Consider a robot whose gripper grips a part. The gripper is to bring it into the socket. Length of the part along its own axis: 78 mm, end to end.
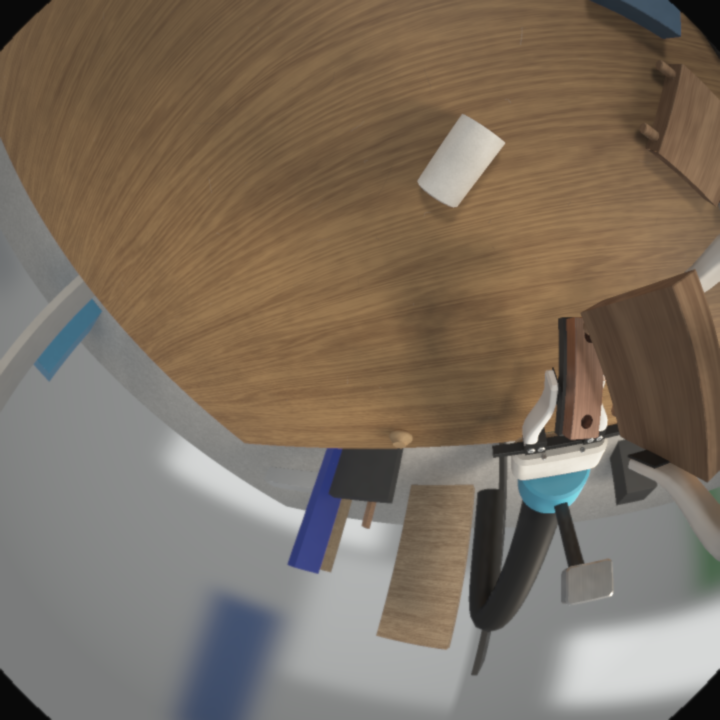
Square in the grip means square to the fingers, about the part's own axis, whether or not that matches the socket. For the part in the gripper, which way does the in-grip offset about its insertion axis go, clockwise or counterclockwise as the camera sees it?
counterclockwise
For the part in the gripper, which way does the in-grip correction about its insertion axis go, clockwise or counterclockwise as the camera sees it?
clockwise
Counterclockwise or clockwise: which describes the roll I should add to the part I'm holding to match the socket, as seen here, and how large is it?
Clockwise, 25°.
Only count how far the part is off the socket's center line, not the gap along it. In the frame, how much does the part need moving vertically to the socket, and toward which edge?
6.4 mm, toward the bottom edge
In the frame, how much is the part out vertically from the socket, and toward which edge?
6.4 mm, toward the top edge
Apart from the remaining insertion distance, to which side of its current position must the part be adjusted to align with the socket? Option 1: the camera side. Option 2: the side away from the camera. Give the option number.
1
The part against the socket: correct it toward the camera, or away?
toward the camera
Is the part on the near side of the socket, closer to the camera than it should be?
No
